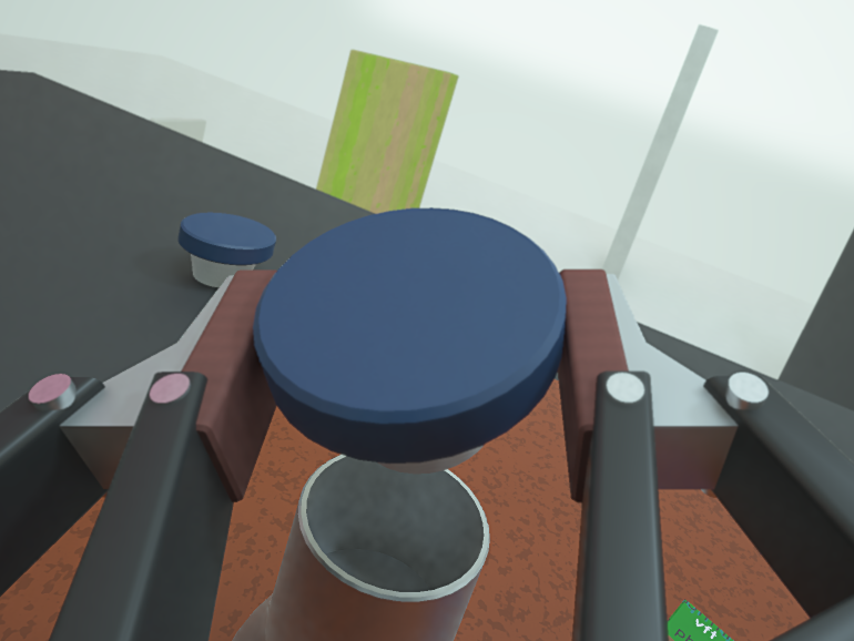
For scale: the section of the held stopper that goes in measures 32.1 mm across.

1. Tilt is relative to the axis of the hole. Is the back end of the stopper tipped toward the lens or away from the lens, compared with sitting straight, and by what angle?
Toward the lens, 22°
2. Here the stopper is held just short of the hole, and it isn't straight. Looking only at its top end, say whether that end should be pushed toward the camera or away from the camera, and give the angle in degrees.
Away from the camera, 22°
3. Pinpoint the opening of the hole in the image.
[398, 512]
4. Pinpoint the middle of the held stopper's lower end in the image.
[426, 406]
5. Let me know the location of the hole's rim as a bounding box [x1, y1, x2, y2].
[306, 450, 483, 592]
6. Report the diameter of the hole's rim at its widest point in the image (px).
181
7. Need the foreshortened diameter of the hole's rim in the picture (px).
135
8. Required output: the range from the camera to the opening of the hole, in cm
12.1 cm
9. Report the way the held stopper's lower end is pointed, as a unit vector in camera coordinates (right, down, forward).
[0.01, 0.81, 0.58]
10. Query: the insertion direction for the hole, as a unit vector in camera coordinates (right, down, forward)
[-0.31, 0.92, 0.25]
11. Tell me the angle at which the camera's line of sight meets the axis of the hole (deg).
49
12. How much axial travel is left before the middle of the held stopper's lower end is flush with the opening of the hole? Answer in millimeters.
22.2 mm
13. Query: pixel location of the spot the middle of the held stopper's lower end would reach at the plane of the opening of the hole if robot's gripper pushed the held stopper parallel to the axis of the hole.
[392, 508]
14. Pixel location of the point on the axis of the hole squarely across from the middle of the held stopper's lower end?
[432, 409]
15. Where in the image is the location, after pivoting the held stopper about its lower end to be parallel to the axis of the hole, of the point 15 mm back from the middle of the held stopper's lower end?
[451, 330]
